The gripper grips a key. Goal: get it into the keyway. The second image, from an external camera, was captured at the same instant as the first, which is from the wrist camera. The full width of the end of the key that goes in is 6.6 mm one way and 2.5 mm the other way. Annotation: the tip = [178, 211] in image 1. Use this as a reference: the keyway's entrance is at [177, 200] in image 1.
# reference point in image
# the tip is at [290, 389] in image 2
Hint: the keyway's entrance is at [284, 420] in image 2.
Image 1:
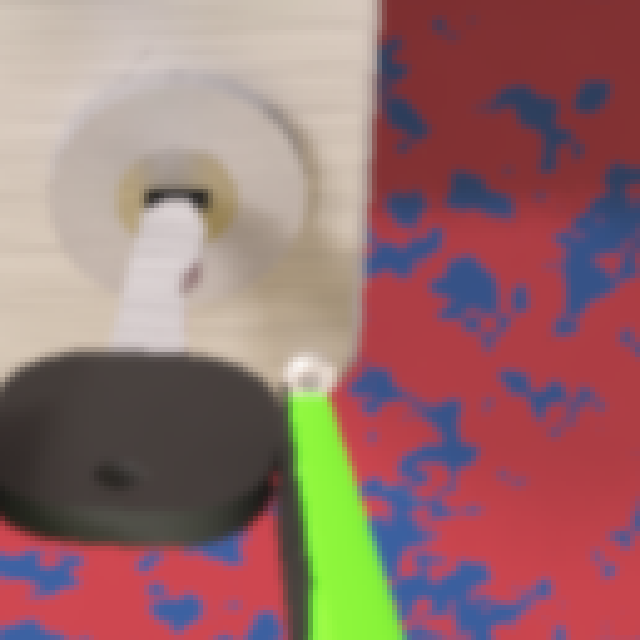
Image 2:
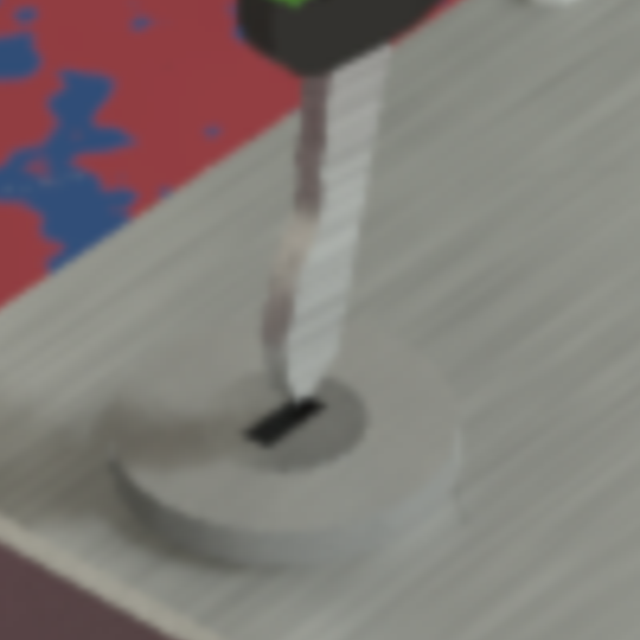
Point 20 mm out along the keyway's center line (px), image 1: [183, 312]
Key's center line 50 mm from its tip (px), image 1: [120, 492]
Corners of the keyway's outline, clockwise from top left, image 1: [143, 189], [210, 188], [210, 211], [143, 212]
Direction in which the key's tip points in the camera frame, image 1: [0.14, -0.47, 0.87]
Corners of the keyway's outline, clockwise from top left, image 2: [240, 434], [300, 392], [328, 406], [267, 449]
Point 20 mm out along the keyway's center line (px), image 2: [278, 203]
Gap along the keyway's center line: 3.3 mm
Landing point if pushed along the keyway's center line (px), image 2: [291, 424]
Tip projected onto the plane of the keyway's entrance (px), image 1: [177, 193]
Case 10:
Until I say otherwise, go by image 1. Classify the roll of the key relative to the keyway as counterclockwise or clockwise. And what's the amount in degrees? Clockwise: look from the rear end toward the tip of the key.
0.0°
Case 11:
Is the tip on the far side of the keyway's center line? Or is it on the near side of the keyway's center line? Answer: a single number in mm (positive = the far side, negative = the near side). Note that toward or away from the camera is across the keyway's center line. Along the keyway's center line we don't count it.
-0.8
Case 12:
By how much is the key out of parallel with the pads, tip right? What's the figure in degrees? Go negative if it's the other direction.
7.1
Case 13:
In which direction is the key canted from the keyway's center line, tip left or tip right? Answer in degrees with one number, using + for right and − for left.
6.8
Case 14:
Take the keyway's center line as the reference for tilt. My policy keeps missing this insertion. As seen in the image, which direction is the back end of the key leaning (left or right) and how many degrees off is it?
Left, 6.8 degrees
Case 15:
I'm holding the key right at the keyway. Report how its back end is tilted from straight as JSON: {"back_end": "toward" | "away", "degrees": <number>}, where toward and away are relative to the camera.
{"back_end": "toward", "degrees": 6.1}
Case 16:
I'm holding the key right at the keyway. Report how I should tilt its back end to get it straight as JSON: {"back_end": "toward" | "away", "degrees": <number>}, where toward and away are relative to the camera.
{"back_end": "away", "degrees": 6.1}
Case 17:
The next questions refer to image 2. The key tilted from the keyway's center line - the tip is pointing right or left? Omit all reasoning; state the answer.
Left
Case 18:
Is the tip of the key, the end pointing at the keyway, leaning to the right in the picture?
No
